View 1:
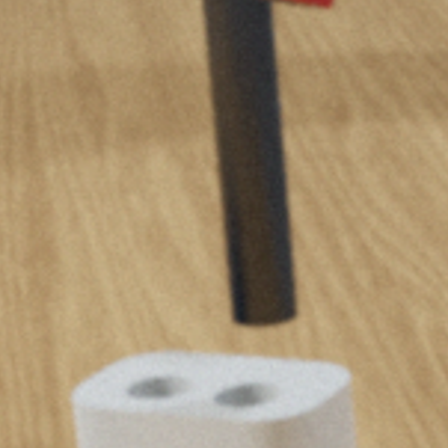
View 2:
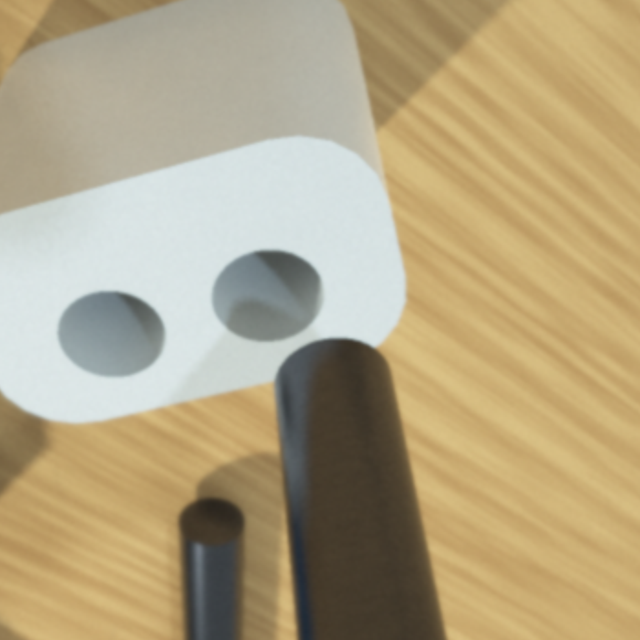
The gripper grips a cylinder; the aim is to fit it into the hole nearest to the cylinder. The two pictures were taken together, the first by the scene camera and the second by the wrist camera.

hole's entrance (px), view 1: (248, 395)
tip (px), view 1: (265, 316)
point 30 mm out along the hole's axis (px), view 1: (231, 241)
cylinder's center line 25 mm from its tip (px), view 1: (253, 185)
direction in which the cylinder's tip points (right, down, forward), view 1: [0.08, 0.94, 0.33]
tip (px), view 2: (332, 384)
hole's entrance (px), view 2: (267, 297)
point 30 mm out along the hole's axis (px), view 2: (278, 476)
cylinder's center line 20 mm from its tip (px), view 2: (353, 520)
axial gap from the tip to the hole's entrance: 16.4 mm
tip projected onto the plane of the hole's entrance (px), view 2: (322, 294)
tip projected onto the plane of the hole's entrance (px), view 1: (274, 400)
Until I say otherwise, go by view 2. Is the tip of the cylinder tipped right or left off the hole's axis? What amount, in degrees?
1 deg left
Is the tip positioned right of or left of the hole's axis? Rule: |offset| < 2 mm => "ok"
right
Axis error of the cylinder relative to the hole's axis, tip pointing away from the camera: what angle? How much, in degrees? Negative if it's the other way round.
0
